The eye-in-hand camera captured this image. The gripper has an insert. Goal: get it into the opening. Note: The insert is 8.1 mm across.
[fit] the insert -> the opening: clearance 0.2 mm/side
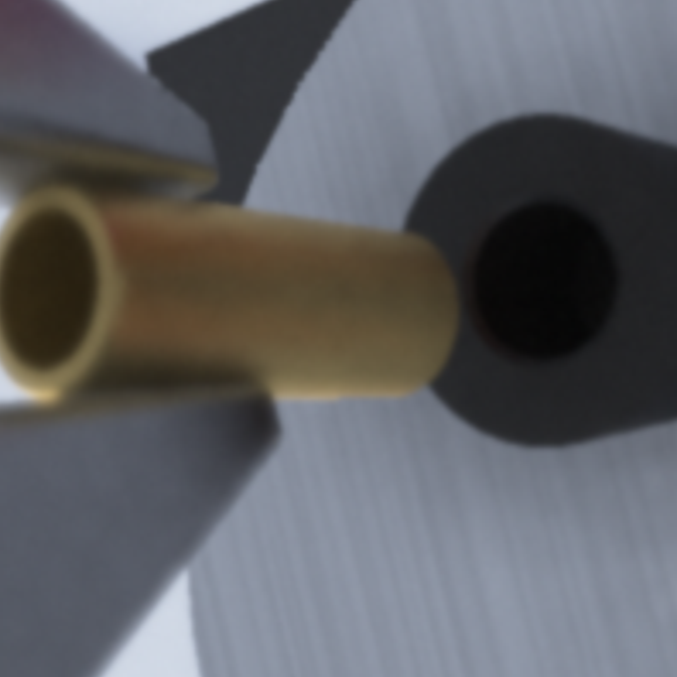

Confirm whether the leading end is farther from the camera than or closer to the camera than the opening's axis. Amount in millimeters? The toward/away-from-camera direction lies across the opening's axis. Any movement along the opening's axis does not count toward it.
4.4 mm farther
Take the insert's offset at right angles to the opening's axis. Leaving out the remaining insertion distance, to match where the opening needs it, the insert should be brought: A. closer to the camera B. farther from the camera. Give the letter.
A
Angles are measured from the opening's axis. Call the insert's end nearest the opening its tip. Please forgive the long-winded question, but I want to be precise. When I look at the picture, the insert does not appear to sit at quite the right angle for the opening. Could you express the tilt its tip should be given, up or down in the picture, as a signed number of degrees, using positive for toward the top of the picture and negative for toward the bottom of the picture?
+3°
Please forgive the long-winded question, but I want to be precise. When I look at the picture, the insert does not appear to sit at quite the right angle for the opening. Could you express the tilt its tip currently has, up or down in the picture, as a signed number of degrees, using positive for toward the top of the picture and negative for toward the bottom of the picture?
-3°
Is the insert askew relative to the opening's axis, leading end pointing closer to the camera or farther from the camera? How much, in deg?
10 degrees closer
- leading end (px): (393, 314)
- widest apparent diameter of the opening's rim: 160 px
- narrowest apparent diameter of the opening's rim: 143 px
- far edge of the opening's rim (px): (468, 280)
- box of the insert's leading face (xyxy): [332, 231, 457, 396]
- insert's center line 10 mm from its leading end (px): (227, 302)
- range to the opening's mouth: 7.1 cm
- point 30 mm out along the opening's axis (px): (94, 269)
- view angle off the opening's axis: 27 degrees
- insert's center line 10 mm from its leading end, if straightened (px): (257, 316)
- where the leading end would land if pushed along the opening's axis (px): (465, 312)
